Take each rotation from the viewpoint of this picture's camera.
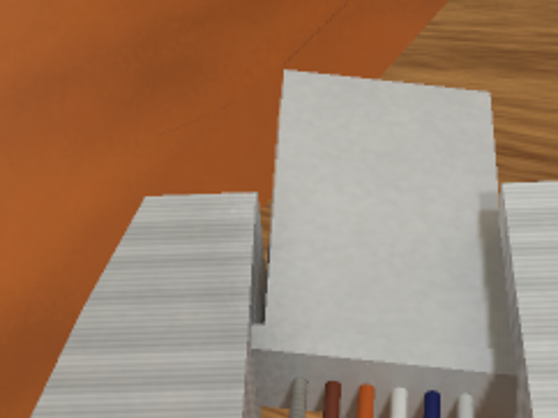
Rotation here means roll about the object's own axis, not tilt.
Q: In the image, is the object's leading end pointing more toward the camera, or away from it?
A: away
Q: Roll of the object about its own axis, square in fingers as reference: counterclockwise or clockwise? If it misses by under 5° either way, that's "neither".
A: clockwise
